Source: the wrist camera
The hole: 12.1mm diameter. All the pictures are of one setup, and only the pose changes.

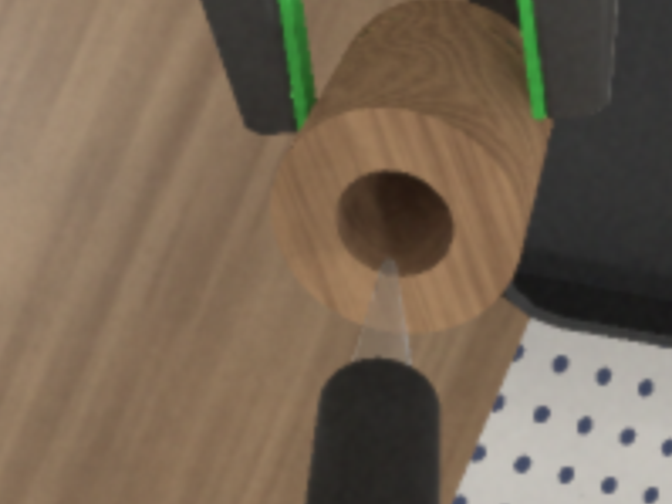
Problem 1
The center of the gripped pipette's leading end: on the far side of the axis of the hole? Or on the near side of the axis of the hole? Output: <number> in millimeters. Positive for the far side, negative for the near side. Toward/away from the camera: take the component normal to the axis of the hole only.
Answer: 3.1
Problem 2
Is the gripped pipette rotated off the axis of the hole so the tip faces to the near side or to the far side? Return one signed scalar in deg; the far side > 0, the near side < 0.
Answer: 4
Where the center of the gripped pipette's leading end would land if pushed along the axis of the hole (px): (393, 251)

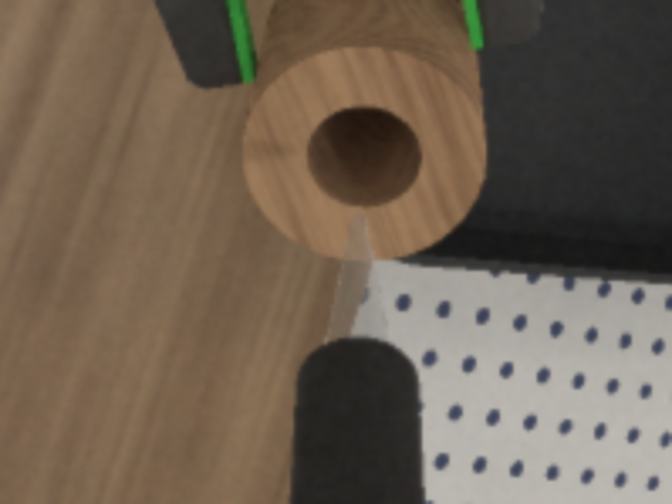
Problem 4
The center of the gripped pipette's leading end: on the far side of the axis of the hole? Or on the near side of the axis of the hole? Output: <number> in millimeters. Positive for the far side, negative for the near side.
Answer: 0.0
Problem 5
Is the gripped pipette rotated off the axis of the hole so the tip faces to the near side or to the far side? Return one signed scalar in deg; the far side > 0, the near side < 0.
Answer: -4
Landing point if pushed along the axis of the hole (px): (361, 157)

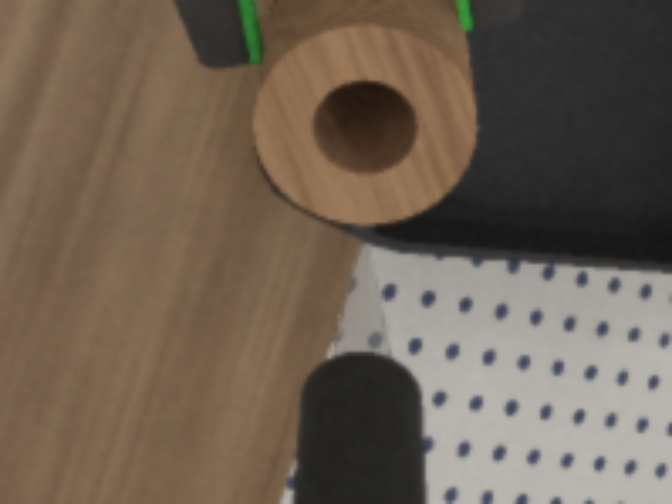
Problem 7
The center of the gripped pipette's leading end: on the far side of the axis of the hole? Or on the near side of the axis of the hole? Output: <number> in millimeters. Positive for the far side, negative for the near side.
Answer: 0.0
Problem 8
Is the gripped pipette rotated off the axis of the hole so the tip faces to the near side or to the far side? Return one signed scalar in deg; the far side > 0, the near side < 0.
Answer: 0
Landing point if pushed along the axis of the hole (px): (365, 127)

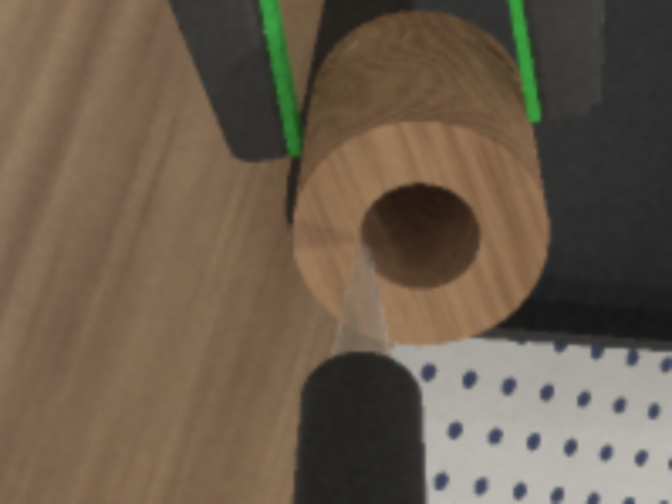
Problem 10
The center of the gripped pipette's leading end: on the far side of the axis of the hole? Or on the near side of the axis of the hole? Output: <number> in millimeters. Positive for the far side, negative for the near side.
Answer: 0.4
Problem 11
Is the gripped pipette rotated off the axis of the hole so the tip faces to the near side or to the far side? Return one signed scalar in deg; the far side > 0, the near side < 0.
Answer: -1
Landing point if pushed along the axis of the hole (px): (364, 239)

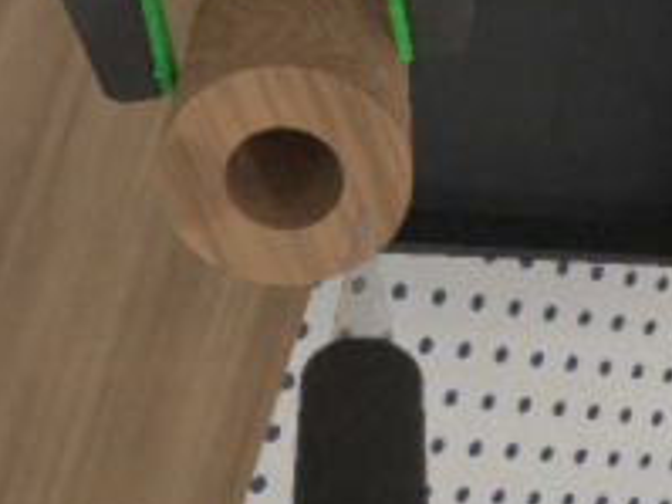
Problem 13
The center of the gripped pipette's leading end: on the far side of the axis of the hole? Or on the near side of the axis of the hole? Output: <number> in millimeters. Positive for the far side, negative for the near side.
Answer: 0.7
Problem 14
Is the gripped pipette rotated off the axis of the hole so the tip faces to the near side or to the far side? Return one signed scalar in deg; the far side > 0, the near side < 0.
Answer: -3
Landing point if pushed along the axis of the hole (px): (364, 190)

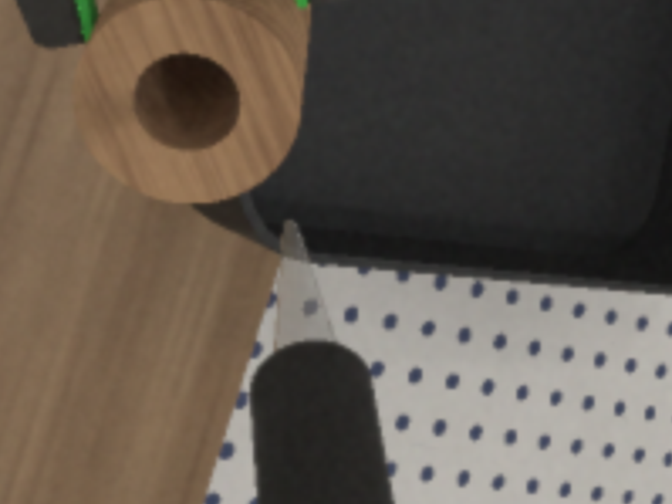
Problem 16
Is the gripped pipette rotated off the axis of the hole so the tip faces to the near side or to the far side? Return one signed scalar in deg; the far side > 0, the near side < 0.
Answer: -4
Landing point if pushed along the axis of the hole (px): (301, 118)
